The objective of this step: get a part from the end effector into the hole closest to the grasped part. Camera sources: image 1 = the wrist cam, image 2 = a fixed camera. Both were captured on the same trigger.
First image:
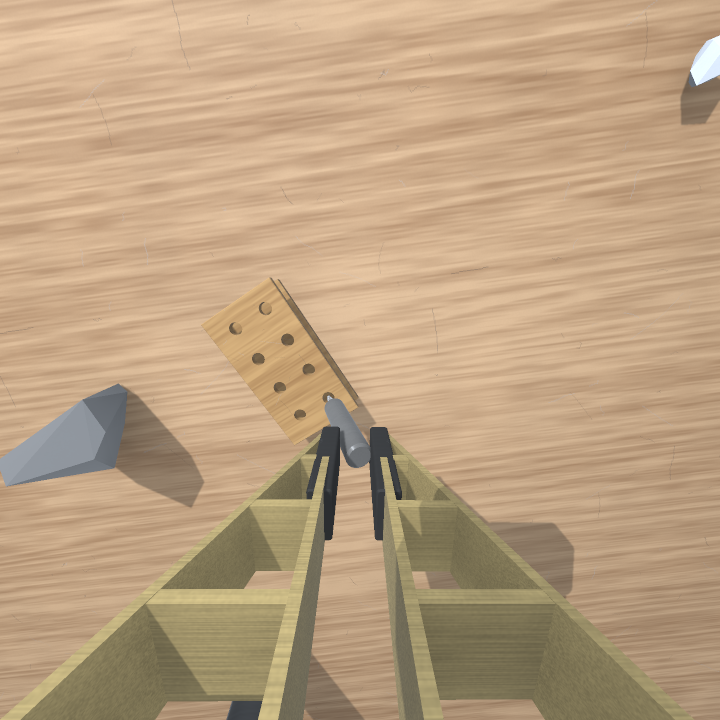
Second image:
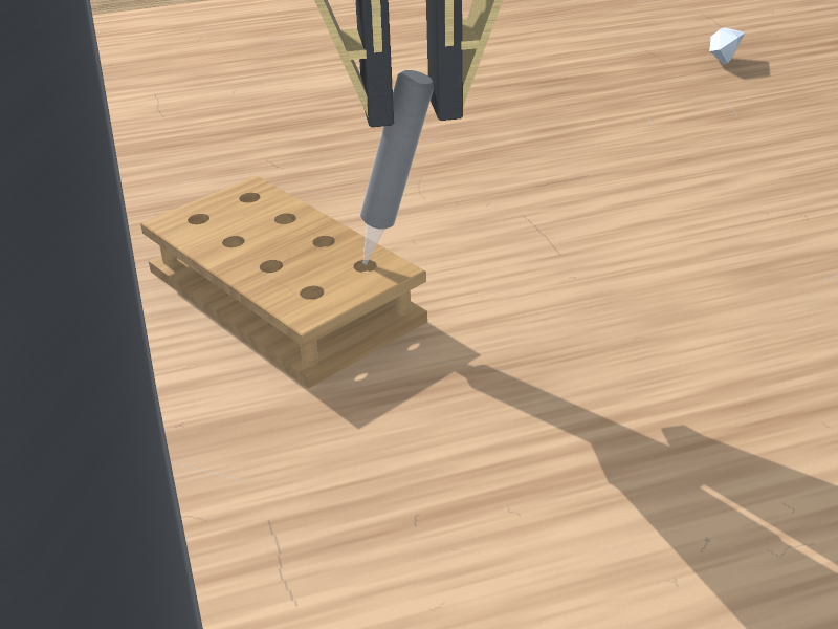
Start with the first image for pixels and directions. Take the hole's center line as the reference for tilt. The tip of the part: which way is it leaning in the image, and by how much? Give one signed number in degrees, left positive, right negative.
16°

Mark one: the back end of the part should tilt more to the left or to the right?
left

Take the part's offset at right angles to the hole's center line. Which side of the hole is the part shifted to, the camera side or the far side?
The camera side, 1.0 mm.
